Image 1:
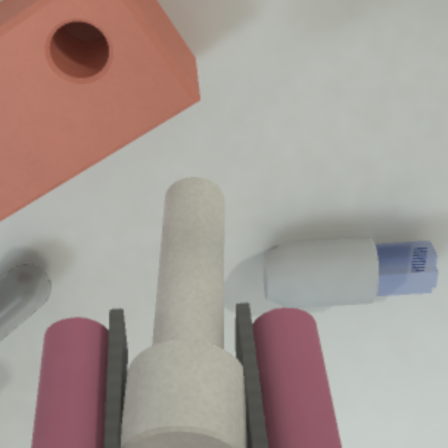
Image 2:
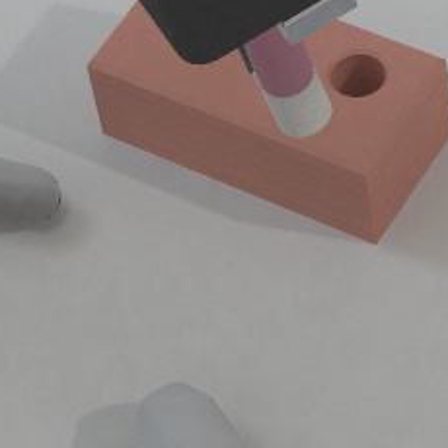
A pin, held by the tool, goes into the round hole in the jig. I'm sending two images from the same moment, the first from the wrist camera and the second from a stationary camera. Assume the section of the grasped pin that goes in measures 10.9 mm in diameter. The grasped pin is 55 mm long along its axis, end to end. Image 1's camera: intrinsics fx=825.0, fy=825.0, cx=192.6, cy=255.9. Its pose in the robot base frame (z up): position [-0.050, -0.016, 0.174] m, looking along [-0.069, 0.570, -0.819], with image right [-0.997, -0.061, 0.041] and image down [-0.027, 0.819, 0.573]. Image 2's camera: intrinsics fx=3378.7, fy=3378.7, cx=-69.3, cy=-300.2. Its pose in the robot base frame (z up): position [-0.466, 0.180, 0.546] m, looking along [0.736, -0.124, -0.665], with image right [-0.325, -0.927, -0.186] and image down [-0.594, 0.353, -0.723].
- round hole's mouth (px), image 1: (79, 51)
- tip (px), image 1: (194, 200)
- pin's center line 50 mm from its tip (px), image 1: (183, 434)
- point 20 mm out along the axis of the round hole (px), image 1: (70, 95)
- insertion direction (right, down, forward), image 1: [-0.04, -0.57, 0.82]
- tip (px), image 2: (304, 114)
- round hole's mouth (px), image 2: (357, 72)
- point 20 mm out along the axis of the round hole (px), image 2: (347, 7)
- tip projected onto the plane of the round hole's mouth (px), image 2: (316, 184)
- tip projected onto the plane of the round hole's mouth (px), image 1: (190, 146)
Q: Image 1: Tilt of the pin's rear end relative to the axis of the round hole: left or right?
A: left
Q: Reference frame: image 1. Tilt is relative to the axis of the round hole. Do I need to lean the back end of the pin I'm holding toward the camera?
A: Yes.
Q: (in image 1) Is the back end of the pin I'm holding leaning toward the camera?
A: No.
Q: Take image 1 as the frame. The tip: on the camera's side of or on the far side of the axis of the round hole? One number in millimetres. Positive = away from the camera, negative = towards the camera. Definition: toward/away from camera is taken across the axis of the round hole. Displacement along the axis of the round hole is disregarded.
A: 18.7
